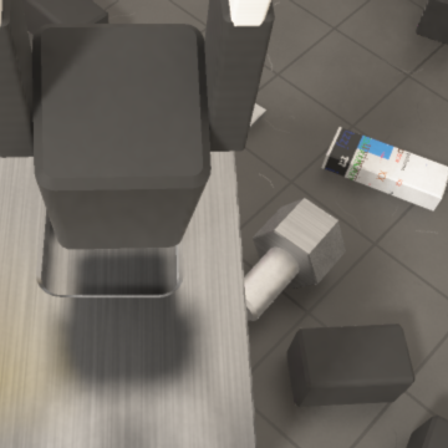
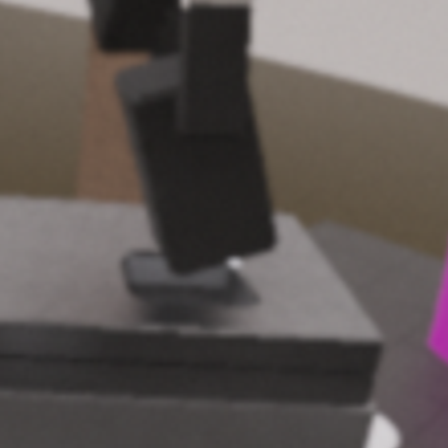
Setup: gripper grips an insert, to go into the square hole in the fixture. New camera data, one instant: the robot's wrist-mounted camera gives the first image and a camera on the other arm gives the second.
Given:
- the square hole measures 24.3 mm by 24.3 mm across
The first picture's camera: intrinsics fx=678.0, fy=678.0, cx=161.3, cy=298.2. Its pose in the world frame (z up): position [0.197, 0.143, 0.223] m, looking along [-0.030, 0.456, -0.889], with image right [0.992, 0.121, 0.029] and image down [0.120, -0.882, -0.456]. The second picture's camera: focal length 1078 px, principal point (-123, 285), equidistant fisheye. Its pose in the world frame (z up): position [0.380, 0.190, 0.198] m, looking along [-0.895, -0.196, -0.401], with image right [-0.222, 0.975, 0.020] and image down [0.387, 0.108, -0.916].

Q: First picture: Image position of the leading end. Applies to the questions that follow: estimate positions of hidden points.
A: (118, 189)
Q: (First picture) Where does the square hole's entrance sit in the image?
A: (111, 233)
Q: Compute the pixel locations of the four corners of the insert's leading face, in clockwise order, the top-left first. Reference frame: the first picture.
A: (62, 136), (171, 135), (176, 241), (64, 244)
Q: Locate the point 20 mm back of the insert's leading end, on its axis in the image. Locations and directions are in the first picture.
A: (120, 147)
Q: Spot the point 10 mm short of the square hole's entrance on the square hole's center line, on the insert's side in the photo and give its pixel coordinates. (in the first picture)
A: (108, 201)
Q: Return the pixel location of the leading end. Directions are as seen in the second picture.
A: (214, 244)
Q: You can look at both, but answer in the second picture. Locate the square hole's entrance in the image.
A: (187, 277)
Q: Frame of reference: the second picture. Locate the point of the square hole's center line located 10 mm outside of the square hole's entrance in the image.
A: (193, 229)
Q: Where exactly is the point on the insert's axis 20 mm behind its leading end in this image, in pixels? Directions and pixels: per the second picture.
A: (194, 148)
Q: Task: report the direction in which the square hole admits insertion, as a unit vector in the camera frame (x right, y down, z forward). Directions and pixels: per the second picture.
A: [-0.02, 0.92, 0.40]
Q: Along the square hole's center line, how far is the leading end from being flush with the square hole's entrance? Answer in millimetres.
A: 8 mm
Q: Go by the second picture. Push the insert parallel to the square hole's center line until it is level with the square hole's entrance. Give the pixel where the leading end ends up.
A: (208, 281)
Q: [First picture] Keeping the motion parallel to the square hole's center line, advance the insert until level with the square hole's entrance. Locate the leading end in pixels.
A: (120, 214)
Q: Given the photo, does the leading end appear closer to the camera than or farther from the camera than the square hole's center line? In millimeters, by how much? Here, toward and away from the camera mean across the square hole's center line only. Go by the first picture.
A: 4 mm farther
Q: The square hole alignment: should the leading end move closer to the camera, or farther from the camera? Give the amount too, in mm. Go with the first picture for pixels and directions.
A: 4 mm closer
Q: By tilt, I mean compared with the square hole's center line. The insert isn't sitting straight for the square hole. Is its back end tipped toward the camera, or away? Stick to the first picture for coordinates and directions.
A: Toward
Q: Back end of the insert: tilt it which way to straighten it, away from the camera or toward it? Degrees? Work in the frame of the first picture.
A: Away from the camera, 19°
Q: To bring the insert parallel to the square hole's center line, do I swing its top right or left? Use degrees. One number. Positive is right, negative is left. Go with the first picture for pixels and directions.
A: -1
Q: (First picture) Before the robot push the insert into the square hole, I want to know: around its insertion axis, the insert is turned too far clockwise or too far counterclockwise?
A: Too far counterclockwise
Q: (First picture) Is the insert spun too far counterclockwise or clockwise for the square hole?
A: Counterclockwise
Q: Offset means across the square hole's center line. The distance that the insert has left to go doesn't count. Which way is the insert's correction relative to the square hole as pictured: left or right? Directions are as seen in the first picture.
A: Left
